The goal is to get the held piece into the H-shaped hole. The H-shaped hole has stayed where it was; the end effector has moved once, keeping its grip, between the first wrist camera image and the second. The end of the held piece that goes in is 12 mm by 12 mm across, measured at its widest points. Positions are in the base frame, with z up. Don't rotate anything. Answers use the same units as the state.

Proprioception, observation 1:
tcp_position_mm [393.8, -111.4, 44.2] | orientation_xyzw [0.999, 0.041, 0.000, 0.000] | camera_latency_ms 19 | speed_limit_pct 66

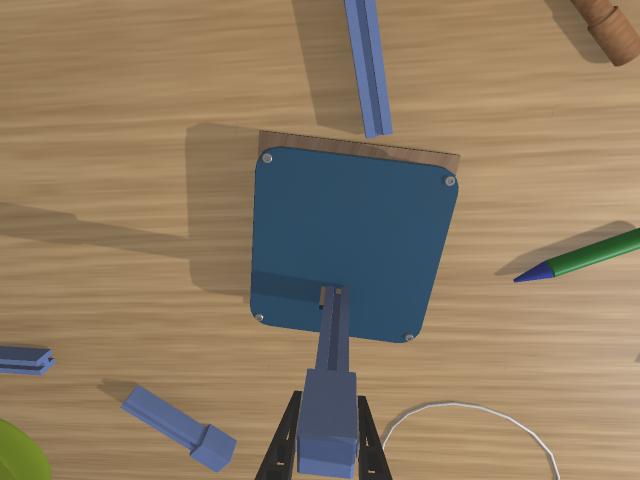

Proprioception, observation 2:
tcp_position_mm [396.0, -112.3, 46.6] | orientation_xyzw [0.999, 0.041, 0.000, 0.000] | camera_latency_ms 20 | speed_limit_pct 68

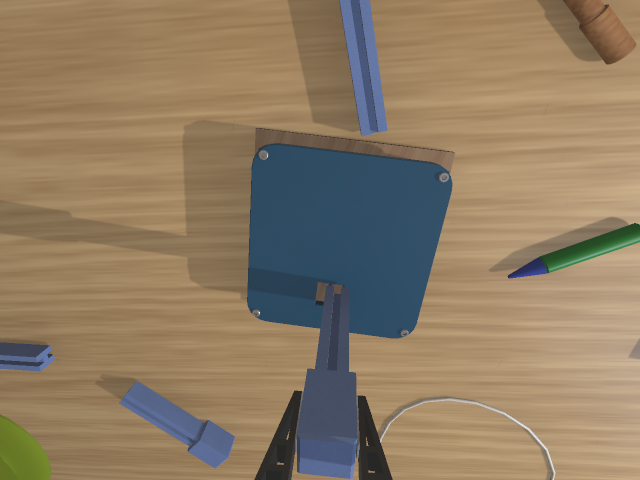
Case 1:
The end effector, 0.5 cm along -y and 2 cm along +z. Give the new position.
[396.0, -117.3, 66.6]
